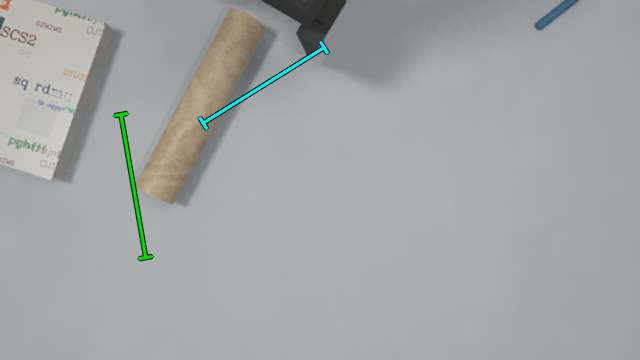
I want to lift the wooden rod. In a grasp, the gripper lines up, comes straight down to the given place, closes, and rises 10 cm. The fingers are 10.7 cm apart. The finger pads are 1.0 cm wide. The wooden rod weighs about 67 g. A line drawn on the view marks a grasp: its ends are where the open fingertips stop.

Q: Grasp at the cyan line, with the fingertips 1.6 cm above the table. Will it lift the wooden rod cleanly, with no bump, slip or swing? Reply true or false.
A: false
